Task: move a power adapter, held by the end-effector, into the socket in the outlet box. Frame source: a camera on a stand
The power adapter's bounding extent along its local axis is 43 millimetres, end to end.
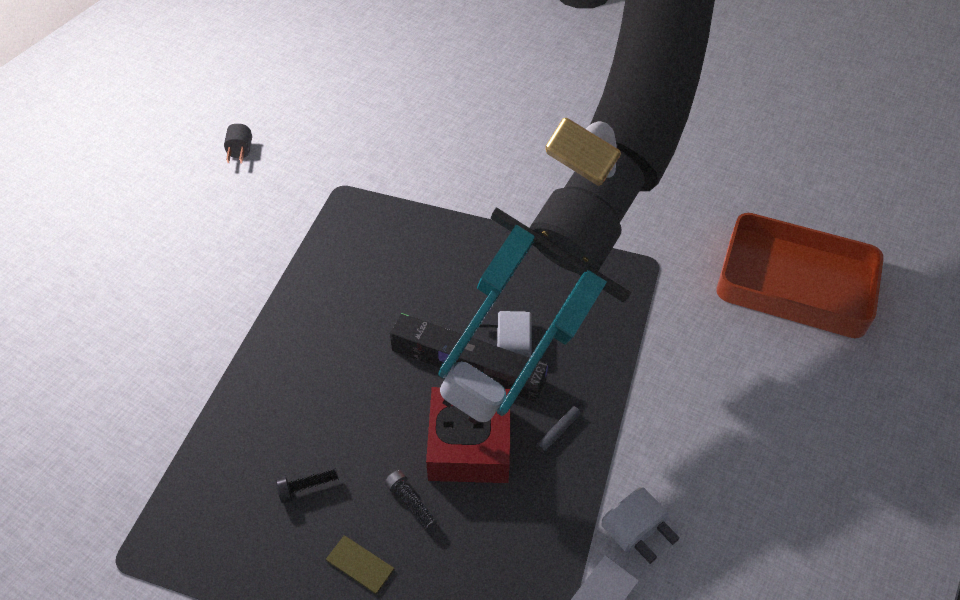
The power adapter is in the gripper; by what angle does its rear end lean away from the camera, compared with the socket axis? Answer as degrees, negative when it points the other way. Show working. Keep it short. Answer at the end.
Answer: Leading end at (459, 412)
30 mm back along its center line: (472, 391)
If it were straight, that would be at (458, 390)
The difference has a component of 0.8 px toward the camera
At about 1.24 px/mm, that's 0.8 / 1.24 = 0.6 mm
Its rear end leans asin(0.6 / 30) = 1° that way, so its leading end points away from the camera
So: -1

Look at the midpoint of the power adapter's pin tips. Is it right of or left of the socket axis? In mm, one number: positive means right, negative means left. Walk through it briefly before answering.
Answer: Leading end at (459, 412), socket at (463, 424)
Gap along the axis ≈ 19.2 mm
Pushed straight in, it lands at (460, 425)
Its miss has a component of 3.5 px left
Scale that way ≈ 1.36 px/mm
Offset = 3.5 / 1.36 = 2.6 mm
So: -2.6

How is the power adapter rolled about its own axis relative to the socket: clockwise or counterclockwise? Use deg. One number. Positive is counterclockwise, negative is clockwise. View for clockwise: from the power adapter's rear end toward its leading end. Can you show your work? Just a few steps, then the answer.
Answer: Across its leading end, its midline runs from (443, 401) to (476, 423)
Matched to the socket, that would run from (440, 408) to (478, 416)
So it's rolled about 25° clockwise
So: -25

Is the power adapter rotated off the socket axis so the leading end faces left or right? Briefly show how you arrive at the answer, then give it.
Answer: Leading end at (459, 412)
30 mm back along its center line: (472, 391)
If it were straight, that would be at (458, 390)
The difference has a component of 13.9 px right
At about 1.45 px/mm, that's 13.9 / 1.45 = 9.6 mm
Its rear end leans asin(9.6 / 30) = 19° that way, so its leading end points left
So: left

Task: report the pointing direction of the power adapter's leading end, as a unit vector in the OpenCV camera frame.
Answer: [-0.32, 0.58, 0.75]

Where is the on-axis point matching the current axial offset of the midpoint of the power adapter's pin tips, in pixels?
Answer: (463, 411)
